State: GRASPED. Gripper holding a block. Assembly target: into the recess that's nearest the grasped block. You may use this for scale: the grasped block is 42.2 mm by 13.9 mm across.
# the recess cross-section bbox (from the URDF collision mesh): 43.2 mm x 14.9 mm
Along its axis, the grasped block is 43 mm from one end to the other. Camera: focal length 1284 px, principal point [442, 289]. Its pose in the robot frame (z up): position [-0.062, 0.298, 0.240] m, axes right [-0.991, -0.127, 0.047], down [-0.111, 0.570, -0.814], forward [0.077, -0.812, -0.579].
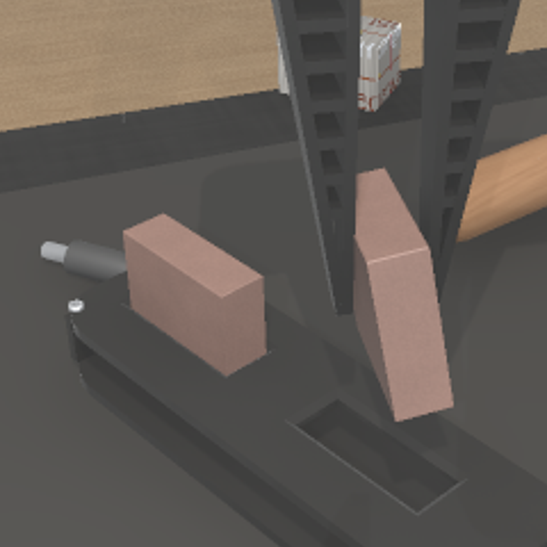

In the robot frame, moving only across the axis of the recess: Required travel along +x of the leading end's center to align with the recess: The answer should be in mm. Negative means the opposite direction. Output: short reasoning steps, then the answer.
Move right ≈ -6.2 mm, along [-0.99, -0.14, 0.00]
Move to the far side ≈ -6.3 mm, along [0.14, -0.99, 0.00]
x: -6.2 × -0.99 + -6.3 × 0.14 = 5.3 mm
Answer: 5.3
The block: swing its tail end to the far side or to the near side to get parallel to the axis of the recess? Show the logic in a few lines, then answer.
Leading end at [403, 366]
30 mm back along its center line: [384, 261]
If it were straight, that would be at [407, 264]
The difference has a component of 4.5 px to the far side
At about 2.45 px/mm, that's 4.5 / 2.45 = 1.8 mm
Its tail end leans asin(1.8 / 30) = 3° that way, so its leading end points to the near side
Answer: Near side
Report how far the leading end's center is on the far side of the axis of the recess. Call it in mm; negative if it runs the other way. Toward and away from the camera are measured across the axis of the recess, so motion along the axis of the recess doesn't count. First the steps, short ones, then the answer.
Leading end at [403, 366], recess at [375, 448]
Gap along the axis ≈ 21.2 mm
Pushed straight in, it lands at [400, 431]
Its miss has a component of 16.9 px to the far side
Scale that way ≈ 2.7 px/mm
Offset = 16.9 / 2.7 = 6.3 mm
Answer: 6.3
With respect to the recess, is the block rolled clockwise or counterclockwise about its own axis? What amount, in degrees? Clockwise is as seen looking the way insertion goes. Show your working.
Across its leading end, its midline runs from [375, 373] to [430, 359]
Matched to the recess, that would run from [383, 380] to [422, 352]
So it's rolled about 32° clockwise
Answer: Clockwise, 32 degrees
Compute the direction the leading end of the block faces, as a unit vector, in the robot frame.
[-0.18, 0.04, -0.98]
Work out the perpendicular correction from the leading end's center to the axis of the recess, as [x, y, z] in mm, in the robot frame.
[5.3, 7.1, 0.0]
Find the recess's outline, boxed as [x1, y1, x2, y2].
[294, 394, 459, 507]
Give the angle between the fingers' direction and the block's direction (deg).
10 degrees
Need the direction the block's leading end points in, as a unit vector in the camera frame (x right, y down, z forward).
[0.13, 0.84, 0.53]
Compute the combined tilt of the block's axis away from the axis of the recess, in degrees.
10 degrees
